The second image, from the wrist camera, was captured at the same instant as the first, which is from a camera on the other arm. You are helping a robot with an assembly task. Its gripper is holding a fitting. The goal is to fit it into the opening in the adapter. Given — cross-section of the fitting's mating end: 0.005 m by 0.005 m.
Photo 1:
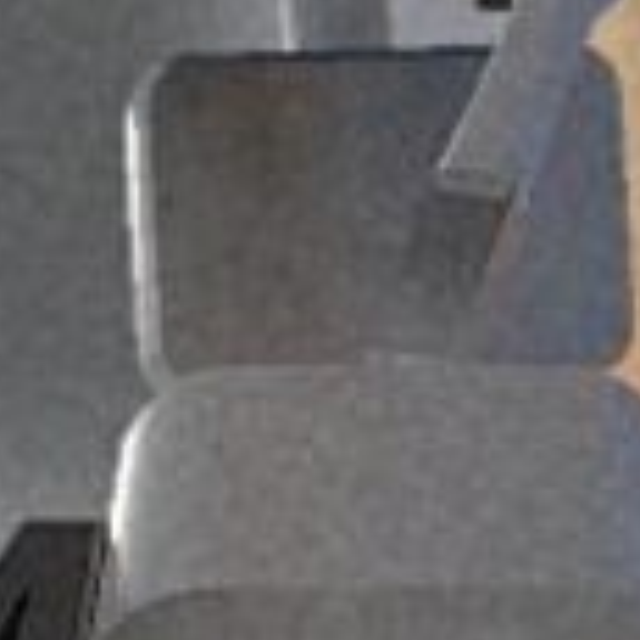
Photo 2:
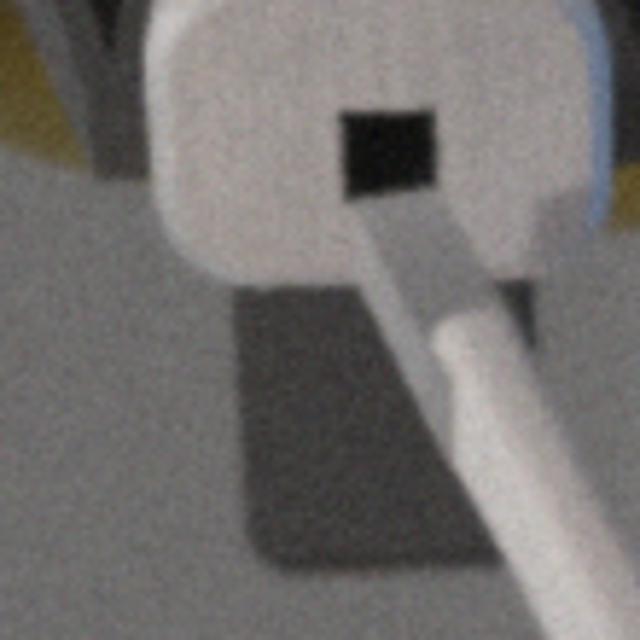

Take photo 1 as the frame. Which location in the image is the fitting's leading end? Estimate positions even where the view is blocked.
(407, 388)
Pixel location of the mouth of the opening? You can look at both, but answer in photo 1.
(407, 505)
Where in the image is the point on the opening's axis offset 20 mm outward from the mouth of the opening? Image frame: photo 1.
(406, 329)
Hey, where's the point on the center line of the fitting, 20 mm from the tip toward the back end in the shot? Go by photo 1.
(489, 178)
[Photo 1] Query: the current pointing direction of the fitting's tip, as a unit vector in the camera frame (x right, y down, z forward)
[-0.24, 0.64, -0.73]
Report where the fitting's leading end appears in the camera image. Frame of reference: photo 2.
(395, 231)
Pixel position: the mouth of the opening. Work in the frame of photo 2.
(389, 157)
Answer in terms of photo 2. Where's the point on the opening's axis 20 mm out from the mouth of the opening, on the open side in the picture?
(398, 279)
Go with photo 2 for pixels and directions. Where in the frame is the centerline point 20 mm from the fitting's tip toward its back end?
(505, 436)
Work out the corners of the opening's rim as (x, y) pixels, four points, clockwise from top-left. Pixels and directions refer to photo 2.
(340, 112), (435, 110), (438, 200), (345, 203)
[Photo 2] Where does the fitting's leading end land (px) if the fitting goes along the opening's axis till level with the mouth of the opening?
(390, 155)
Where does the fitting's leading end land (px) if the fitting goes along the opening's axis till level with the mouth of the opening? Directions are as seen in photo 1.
(408, 507)
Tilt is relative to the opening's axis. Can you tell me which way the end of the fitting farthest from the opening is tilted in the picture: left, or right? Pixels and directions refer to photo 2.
Right
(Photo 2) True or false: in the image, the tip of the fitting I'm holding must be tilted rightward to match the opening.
True
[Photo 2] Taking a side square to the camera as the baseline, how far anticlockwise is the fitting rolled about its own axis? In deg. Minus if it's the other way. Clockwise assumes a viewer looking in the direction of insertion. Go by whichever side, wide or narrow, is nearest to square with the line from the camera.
-22
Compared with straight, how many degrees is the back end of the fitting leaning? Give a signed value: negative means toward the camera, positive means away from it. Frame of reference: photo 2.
+13°
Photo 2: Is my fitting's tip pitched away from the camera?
No.
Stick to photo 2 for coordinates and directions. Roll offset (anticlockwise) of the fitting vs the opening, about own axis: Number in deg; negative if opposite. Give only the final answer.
+1
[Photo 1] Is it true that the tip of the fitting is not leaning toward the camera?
Yes
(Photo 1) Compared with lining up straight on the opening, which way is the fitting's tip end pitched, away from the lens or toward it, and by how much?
Away from the lens, 12°
